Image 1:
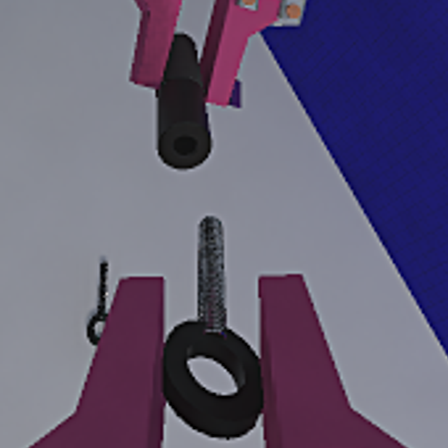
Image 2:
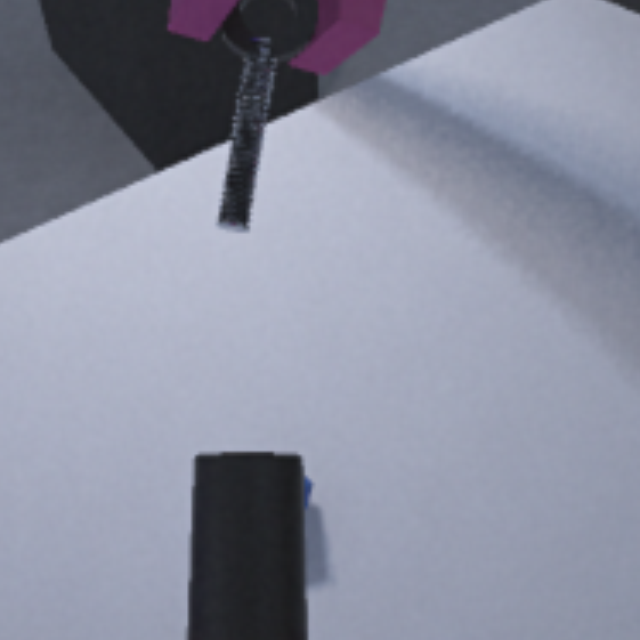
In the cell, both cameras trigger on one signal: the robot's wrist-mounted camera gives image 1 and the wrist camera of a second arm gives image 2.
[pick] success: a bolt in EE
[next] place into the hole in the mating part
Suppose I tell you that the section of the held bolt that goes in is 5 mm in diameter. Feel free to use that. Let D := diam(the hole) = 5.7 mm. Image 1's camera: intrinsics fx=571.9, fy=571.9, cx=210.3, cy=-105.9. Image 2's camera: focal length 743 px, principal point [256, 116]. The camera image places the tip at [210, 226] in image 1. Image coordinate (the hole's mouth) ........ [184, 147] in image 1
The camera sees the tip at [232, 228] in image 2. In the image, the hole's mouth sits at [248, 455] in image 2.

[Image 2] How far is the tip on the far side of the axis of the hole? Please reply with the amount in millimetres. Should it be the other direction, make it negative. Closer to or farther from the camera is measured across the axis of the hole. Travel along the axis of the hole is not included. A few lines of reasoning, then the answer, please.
Image 2: tip at [232, 228], hole at [248, 455]
Image 1: tip at [210, 226], hole at [184, 147]
Let g be the gap along the axis, d the offset away from image 2's camera, and s the offset to the right in image 2
s ≈ -2.5 mm
In image 2 it looks 29.5 mm out along the axis: 1.0 g - 0.05 d = 29.5
In image 1 it looks 15.6 mm out along the axis: 0.6 g + 0.74 d - 0.31 s = 15.6
Solving: g = 29.3 mm, d = -3.7 mm
Answer: -3.7
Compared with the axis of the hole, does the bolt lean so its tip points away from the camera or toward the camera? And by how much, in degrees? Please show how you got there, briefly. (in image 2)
Tip at [232, 228]
30 mm back along its center line: [263, 40]
If it were straight, that would be at [235, 51]
The difference has a component of 14.7 px toward the camera
At about 3.45 px/mm, that's 14.7 / 3.45 = 4.3 mm
Its back end leans asin(4.3 / 30) = 8° that way, so its tip points away from the camera
Answer: away, 8°
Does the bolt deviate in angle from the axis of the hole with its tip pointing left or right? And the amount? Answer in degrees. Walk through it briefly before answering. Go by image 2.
Tip at [232, 228]
30 mm back along its center line: [263, 40]
If it were straight, that would be at [235, 51]
The difference has a component of 27.9 px right
At about 6.29 px/mm, that's 27.9 / 6.29 = 4.4 mm
Its back end leans asin(4.4 / 30) = 8° that way, so its tip points left
Answer: left, 8°
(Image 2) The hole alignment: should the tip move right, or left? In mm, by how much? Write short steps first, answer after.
Tip at [232, 228], hole at [248, 455]
Gap along the axis ≈ 29.3 mm
Pushed straight in, it lands at [228, 453]
Its miss has a component of 19.6 px left
Scale that way ≈ 7.88 px/mm
Offset = 19.6 / 7.88 = 2.5 mm
Answer: right, 2.5 mm
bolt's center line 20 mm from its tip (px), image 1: [211, 299]
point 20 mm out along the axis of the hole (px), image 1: [190, 205]
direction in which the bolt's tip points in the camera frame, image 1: [-0.01, -0.05, 1.00]
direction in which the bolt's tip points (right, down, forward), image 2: [-0.15, 0.93, -0.33]
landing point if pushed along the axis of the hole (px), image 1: [198, 136]
